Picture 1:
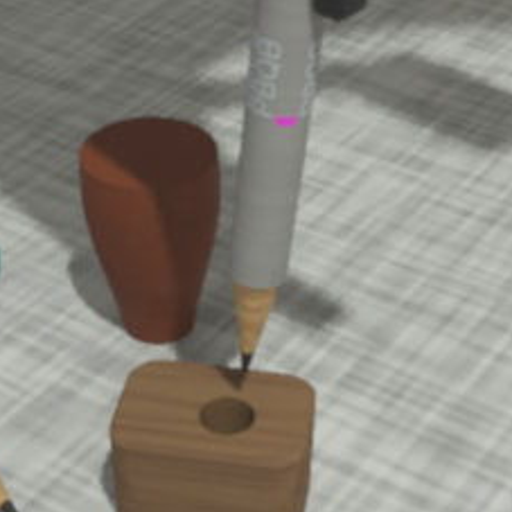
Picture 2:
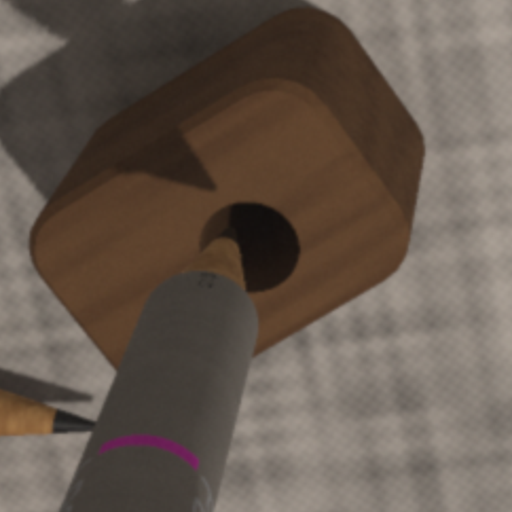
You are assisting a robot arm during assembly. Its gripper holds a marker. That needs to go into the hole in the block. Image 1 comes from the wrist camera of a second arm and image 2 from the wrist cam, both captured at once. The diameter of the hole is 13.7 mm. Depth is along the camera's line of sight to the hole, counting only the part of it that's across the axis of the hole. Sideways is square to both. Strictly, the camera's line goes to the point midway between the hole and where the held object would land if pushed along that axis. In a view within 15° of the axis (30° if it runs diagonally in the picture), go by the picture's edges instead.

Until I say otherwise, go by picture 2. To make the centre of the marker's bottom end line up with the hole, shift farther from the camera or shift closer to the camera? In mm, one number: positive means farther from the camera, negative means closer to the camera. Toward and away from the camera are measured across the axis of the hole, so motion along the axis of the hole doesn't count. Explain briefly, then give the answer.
Picture 2: leading end at (230, 231), hole at (249, 247)
Picture 1: leading end at (244, 371), hole at (227, 415)
Let g be the gap along the axis, d the offset away from picture 2's camera, and s the offset to the right in picture 2
s ≈ -3.1 mm
In picture 2 it looks -1.1 mm out along the axis: 0.47 g + 0.88 d + 0.01 s = -1.1
In picture 1 it looks 10.4 mm out along the axis: 0.75 g - 0.27 d - 0.6 s = 10.4
Solving: g = 9.2 mm, d = -6.1 mm
So: 6.1
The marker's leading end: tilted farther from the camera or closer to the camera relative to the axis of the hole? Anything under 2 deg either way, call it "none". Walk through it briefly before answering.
Leading end at (230, 231)
50 mm back along its center line: (167, 422)
If it were straight, that would be at (138, 453)
The difference has a component of 38.3 px closer to the camera
At about 8.66 px/mm, that's 38.3 / 8.66 = 4.4 mm
Its back end leans asin(4.4 / 50) = 5° that way, so its leading end points farther from the camera
So: Farther
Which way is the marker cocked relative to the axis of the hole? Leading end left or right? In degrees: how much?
Left, 2 deg
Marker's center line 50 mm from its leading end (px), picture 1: (269, 177)
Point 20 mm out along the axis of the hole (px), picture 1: (226, 348)
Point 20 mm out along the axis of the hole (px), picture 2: (221, 320)
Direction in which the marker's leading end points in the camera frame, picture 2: [-0.06, -0.23, 0.97]
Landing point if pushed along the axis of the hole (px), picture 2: (242, 201)
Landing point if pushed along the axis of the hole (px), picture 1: (244, 401)
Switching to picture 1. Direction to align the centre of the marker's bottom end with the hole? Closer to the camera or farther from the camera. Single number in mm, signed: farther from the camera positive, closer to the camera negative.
-5.4
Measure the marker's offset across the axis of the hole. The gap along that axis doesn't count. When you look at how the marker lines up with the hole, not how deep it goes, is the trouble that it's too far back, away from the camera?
Yes
